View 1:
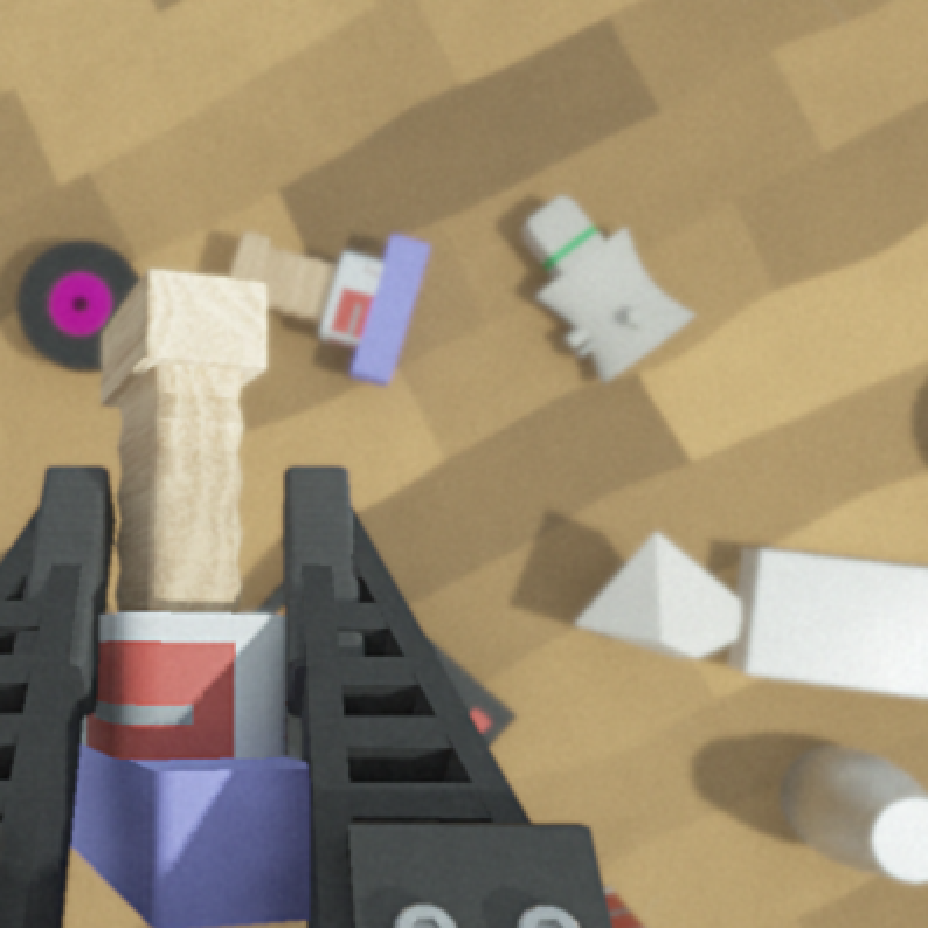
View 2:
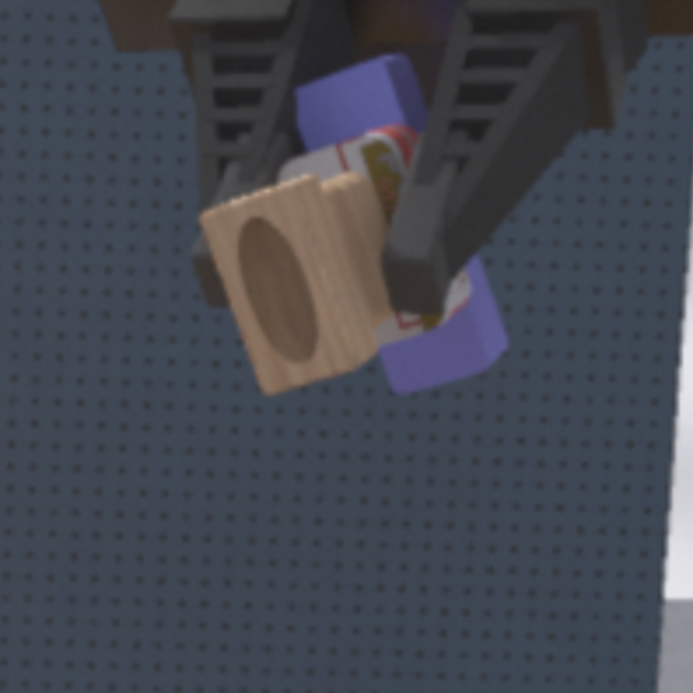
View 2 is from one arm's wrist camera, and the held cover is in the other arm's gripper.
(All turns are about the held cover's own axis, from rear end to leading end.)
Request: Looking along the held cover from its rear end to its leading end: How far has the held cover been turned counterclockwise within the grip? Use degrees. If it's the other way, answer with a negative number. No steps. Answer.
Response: -19
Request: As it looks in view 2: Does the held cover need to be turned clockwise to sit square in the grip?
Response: yes
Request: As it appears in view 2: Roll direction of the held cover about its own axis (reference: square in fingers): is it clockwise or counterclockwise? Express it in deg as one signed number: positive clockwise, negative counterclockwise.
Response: -19
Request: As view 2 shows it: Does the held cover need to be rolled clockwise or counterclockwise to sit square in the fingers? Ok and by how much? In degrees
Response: clockwise, 19°
